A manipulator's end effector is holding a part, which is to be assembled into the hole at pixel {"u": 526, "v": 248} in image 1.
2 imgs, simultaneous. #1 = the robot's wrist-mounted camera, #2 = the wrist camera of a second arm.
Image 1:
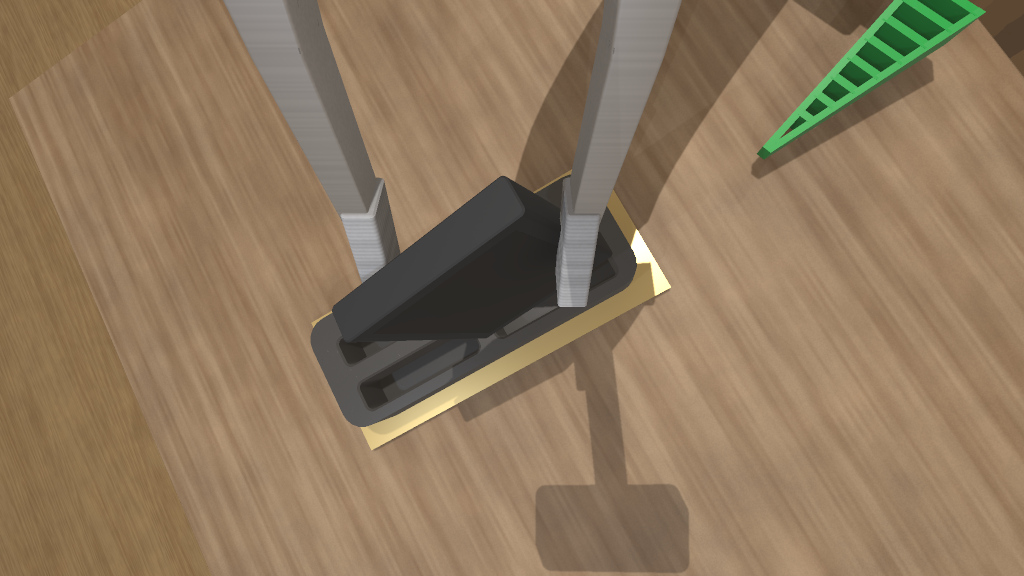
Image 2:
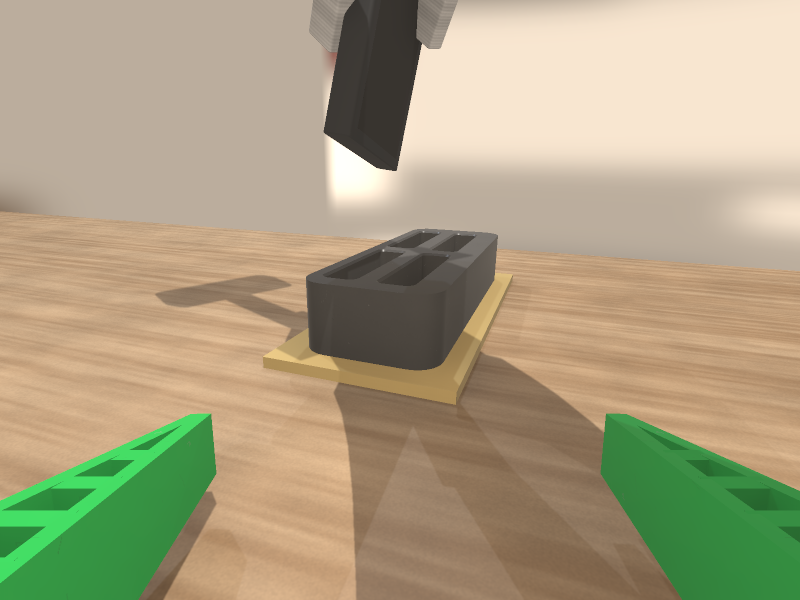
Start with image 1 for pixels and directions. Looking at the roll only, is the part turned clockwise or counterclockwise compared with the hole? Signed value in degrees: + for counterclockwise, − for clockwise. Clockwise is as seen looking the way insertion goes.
2
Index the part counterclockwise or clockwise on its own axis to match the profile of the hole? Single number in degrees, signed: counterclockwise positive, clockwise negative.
-2
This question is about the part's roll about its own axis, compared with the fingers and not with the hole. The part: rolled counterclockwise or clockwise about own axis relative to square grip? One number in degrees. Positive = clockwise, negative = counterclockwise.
-30
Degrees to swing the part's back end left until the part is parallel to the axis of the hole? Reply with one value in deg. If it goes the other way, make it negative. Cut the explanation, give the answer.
-15
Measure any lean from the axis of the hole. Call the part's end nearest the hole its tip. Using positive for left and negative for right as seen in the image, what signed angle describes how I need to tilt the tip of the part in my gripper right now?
15°
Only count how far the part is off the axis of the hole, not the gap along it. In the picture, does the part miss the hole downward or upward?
It misses downward in the picture.
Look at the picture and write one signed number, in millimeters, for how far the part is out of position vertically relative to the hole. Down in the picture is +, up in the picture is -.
+23.4 mm
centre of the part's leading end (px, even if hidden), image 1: (539, 286)
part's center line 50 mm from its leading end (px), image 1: (477, 275)
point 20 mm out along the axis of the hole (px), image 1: (519, 241)
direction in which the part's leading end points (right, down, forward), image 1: [0.42, 0.06, 0.90]
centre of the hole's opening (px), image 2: (418, 266)
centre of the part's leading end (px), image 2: (365, 154)
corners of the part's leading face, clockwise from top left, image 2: (323, 132), (348, 136), (396, 171), (377, 168)
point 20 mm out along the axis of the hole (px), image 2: (419, 224)
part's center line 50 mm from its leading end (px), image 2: (386, 40)
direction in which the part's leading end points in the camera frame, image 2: [-0.20, 0.97, 0.12]
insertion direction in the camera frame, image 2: [-0.02, 0.95, 0.30]
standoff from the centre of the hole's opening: 50.0 mm
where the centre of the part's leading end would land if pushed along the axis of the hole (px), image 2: (365, 262)
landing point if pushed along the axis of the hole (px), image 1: (553, 295)
